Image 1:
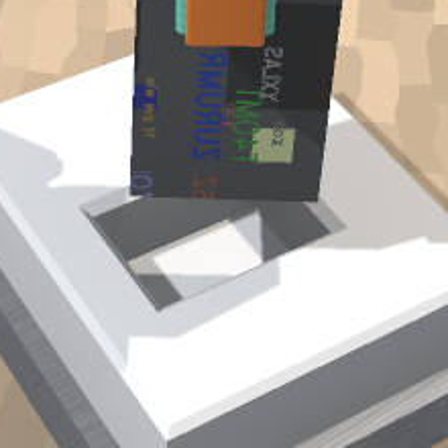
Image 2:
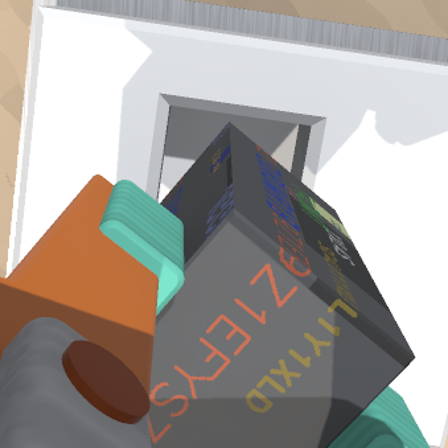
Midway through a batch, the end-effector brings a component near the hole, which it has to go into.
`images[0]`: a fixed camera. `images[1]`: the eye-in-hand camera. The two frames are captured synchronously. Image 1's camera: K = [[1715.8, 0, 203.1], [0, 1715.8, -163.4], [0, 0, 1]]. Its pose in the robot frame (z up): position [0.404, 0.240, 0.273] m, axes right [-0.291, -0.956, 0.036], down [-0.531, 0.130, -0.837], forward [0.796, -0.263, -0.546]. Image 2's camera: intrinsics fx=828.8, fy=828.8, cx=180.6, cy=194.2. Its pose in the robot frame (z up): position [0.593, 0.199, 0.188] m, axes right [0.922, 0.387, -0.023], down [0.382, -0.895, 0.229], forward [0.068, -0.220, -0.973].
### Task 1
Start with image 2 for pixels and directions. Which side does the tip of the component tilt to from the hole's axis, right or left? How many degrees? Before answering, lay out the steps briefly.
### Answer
Tip at [214, 243]
50 mm back along its center line: [209, 393]
If it were straight, that would be at [222, 396]
The difference has a component of 13.7 px left
At about 10.69 px/mm, that's 13.7 / 10.69 = 1.3 mm
Its back end leans asin(1.3 / 50) = 1° that way, so its tip points right
=> right, 1 deg
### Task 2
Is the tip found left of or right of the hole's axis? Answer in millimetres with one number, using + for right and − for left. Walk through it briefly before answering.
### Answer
Tip at [214, 243], hole at [225, 217]
Gap along the axis ≈ 16.4 mm
Pushed straight in, it lands at [212, 216]
Its miss has a component of 12.2 px left
Scale that way ≈ 5.83 px/mm
Offset = 12.2 / 5.83 = 2.1 mm
=> -2.1
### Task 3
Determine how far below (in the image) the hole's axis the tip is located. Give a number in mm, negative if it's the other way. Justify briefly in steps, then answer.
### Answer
Tip at [214, 243], hole at [225, 217]
Gap along the axis ≈ 16.4 mm
Pushed straight in, it lands at [212, 216]
Its miss has a component of 1.3 px up in the image
Scale that way ≈ 5.64 px/mm
Offset = 1.3 / 5.64 = 0.2 mm
=> -0.2
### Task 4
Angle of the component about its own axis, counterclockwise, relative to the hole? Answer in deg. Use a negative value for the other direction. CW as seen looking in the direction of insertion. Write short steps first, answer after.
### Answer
Across its tip, its midline runs from [161, 200] to [266, 285]
Matched to the hole, that would run from [147, 233] to [281, 253]
So it's rolled about 31° clockwise
=> -31
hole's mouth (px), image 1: [212, 216]
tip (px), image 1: [223, 156]
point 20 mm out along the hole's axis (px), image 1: [217, 133]
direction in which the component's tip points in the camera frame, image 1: [-0.05, 0.82, 0.56]
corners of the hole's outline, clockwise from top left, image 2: [169, 106], [313, 127], [277, 321], [141, 302]
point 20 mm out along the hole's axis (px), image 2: [228, 251]
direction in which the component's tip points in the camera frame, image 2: [0.05, -0.22, 0.97]
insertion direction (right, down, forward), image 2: [0.02, -0.23, 0.97]
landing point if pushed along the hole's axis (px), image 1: [219, 224]
